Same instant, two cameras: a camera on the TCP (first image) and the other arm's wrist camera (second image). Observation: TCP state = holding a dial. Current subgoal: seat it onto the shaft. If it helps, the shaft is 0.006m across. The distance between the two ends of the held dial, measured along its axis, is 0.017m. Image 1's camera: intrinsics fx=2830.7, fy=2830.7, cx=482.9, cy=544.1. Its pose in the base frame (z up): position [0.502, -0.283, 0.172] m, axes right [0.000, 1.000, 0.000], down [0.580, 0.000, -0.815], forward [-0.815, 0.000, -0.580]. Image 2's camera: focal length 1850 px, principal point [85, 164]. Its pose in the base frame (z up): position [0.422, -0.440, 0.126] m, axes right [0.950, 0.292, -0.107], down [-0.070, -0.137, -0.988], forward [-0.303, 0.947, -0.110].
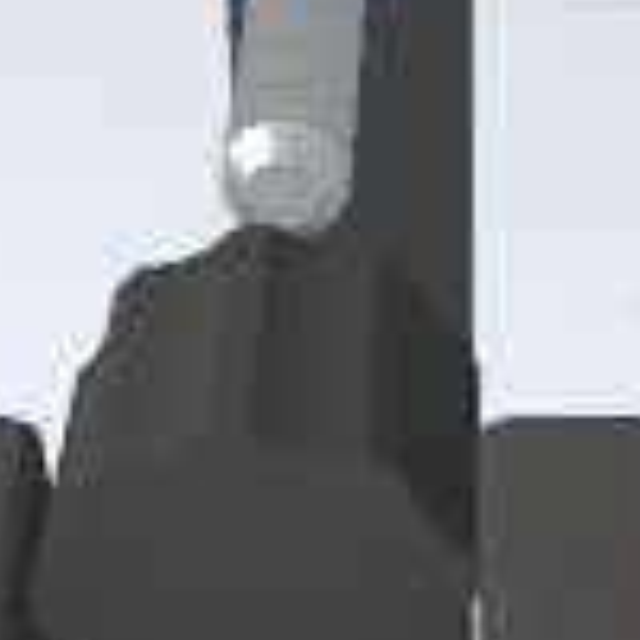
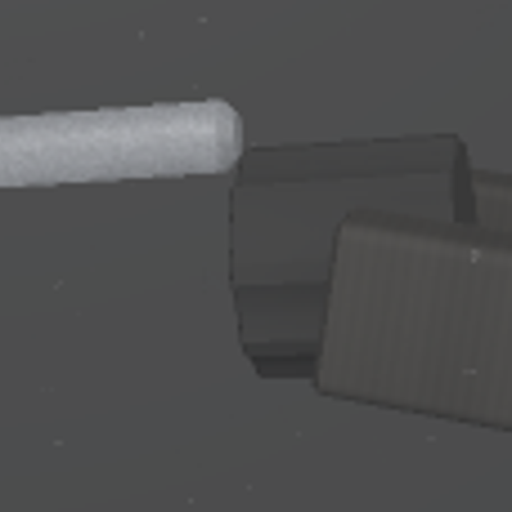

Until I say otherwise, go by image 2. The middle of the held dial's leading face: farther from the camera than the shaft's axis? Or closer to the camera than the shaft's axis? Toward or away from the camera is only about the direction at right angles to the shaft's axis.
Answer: farther
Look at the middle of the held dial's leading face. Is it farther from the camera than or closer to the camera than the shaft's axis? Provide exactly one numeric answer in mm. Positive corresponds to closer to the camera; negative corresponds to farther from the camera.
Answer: -1
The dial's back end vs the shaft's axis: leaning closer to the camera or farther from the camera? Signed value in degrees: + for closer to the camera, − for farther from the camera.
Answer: 0
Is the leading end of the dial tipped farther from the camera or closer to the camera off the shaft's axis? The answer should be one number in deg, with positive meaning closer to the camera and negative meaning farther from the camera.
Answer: 0
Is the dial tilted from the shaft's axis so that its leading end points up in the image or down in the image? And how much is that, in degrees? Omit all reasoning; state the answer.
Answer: 0°
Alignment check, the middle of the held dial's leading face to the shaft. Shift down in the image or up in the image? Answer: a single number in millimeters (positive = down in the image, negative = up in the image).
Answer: -11
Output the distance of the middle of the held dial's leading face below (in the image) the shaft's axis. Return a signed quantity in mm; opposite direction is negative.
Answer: 11
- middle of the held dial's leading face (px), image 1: [280, 399]
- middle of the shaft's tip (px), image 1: [282, 194]
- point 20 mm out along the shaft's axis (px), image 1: [253, 435]
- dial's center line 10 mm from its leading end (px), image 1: [267, 519]
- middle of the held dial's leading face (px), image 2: [255, 263]
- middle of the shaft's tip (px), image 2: [238, 134]
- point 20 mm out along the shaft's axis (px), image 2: [485, 116]
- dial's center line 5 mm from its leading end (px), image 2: [315, 260]
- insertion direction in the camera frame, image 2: [-0.95, 0.07, 0.30]
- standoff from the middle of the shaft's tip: 0 mm
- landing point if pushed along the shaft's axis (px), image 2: [249, 263]
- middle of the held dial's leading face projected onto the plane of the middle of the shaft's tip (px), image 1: [281, 394]
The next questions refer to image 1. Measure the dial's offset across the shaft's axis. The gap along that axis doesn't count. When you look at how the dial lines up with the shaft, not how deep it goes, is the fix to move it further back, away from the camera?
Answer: No
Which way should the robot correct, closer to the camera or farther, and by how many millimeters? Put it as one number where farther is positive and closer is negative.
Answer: -11 mm
